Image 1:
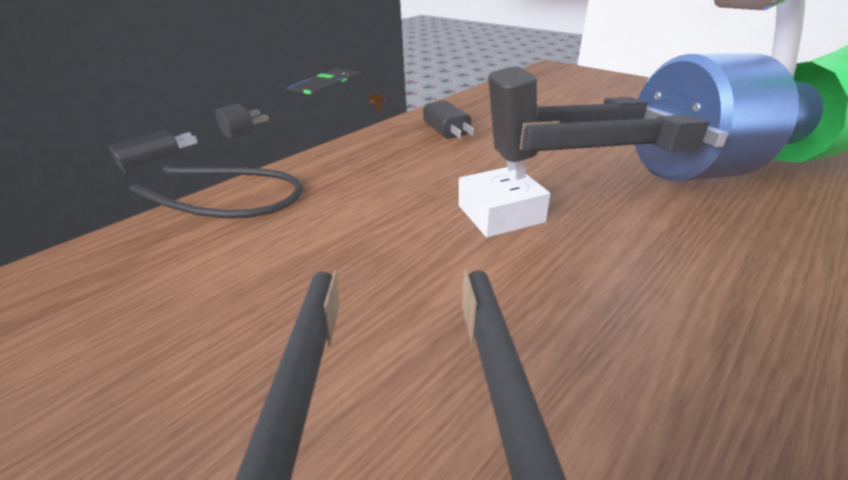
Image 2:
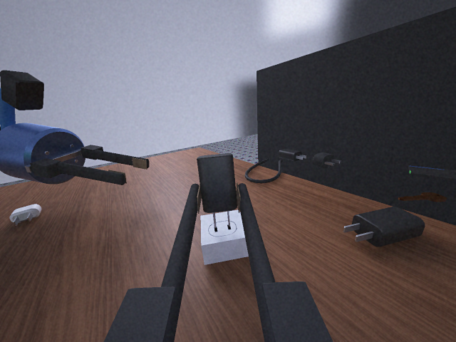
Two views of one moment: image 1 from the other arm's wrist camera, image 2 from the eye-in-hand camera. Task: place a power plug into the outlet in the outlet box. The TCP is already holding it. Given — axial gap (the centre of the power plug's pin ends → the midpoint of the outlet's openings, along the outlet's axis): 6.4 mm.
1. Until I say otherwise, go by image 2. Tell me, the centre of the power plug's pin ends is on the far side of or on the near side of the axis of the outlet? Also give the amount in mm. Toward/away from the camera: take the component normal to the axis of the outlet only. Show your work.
Image 2: bottom at (222, 225), outlet at (222, 228)
Image 1: bottom at (516, 174), outlet at (509, 184)
Let g be the gap along the axis, d the offset away from image 2's camera, and s the offset to the right in image 2
s ≈ 0.1 mm
In image 2 it looks 2.3 mm out along the axis: 0.79 g + 0.62 d = 2.3
In image 1 it looks 6.7 mm out along the axis: 0.88 g - 0.24 d + 0.42 s = 6.7
Solving: g = 6.4 mm, d = -4.4 mm
So: near side, 4.4 mm
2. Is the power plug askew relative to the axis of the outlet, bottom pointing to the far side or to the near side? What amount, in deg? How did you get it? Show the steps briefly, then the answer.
If it were straight, the power plug would be seen about 53° from end-on
It's seen about 61° from end-on
Its upper end leans 61 - 53 = 8° to the far side, so its bottom points to the near side
So: near side, 8°
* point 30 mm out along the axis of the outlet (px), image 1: (514, 141)
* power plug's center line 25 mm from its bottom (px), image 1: (514, 139)
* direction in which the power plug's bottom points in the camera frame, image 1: [0.18, 0.76, 0.62]
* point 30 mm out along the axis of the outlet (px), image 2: (219, 200)
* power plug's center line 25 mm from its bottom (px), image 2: (219, 199)
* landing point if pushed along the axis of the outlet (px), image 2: (223, 231)
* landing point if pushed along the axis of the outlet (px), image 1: (515, 183)
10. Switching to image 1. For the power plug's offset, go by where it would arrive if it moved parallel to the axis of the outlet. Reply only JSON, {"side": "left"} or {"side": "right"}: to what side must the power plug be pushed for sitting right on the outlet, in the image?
{"side": "left"}
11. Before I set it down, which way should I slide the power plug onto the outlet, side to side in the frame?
Left
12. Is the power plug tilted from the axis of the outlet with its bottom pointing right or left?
right
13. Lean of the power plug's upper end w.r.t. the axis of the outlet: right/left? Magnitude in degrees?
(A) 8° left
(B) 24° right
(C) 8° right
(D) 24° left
A
